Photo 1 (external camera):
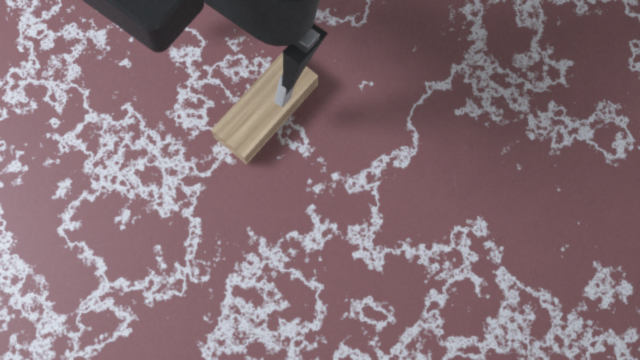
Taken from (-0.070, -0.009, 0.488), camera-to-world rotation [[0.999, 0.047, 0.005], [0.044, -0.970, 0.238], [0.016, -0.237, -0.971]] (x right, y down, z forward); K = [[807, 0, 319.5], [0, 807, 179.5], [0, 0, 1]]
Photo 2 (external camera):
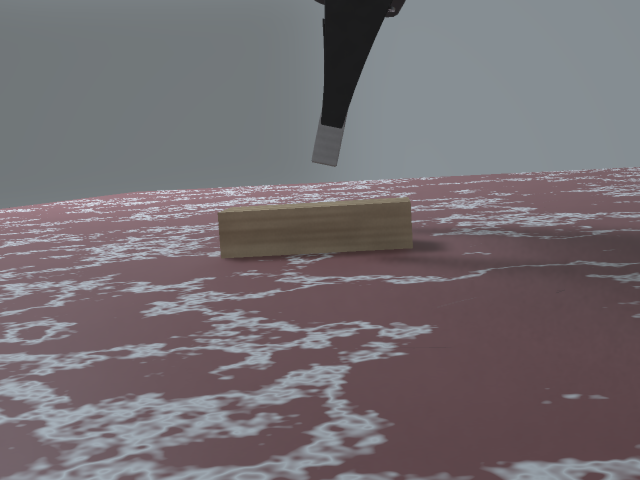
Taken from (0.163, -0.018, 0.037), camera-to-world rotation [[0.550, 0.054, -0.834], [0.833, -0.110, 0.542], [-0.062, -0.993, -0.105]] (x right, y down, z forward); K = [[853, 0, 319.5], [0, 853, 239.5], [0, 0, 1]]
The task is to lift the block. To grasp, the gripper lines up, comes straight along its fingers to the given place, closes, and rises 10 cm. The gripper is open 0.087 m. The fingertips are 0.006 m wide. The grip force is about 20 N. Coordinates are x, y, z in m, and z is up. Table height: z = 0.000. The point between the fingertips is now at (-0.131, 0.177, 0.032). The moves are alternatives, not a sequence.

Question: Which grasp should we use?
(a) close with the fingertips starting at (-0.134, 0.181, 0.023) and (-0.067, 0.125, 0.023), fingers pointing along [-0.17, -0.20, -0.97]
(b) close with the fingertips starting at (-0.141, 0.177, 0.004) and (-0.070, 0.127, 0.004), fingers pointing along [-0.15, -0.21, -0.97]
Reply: (b)

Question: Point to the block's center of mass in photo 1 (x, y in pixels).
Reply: (265, 106)

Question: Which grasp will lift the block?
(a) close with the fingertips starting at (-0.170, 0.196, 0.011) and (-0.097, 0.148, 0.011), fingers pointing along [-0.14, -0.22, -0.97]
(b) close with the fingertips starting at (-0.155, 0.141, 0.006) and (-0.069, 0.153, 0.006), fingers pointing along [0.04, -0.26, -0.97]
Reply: (b)

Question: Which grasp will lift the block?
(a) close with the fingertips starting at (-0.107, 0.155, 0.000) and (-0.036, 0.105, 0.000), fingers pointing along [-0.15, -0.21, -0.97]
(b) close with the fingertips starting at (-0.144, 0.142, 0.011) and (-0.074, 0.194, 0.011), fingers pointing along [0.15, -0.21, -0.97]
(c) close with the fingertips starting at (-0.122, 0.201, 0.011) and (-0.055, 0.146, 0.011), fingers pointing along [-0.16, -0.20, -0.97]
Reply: (c)

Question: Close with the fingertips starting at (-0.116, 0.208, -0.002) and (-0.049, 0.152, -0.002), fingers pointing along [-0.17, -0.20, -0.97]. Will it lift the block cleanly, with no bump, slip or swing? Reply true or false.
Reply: false
